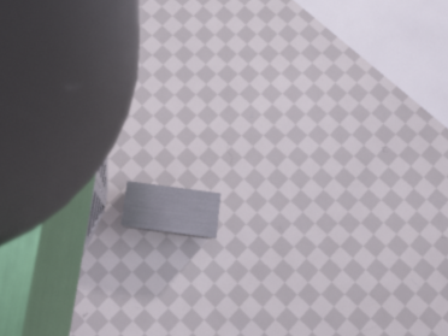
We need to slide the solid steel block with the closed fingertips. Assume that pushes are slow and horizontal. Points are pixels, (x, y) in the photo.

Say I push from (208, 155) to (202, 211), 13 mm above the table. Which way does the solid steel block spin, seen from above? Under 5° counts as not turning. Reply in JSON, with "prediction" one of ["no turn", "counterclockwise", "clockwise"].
{"prediction": "clockwise"}
